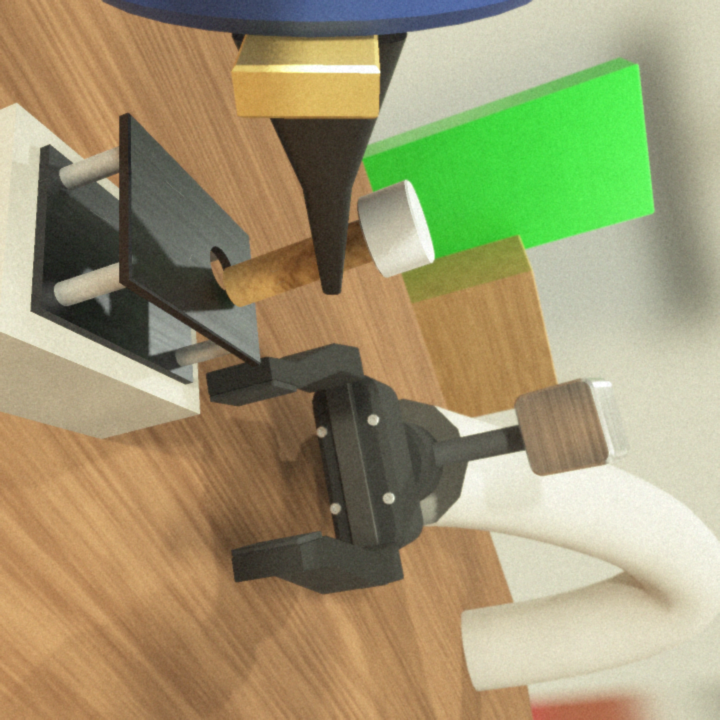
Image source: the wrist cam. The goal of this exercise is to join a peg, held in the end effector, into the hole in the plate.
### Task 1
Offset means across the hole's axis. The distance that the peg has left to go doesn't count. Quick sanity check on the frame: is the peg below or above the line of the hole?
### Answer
Below

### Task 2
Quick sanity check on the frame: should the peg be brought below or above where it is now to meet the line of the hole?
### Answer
Above

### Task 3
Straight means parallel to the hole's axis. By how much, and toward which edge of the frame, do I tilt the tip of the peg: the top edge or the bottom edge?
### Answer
2° toward the top edge

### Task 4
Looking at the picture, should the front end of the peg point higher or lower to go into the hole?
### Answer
higher
